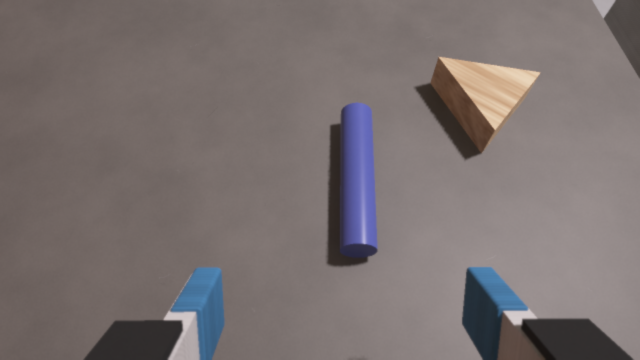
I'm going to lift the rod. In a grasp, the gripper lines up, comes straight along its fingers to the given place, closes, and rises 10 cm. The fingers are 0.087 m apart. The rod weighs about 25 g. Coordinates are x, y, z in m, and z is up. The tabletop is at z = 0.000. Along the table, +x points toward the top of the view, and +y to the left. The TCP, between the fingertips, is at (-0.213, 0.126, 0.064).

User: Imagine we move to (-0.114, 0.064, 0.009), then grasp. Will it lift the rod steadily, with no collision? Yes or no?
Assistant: No

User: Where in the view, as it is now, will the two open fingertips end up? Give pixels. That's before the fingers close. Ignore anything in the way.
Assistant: (364, 157) and (512, 157)
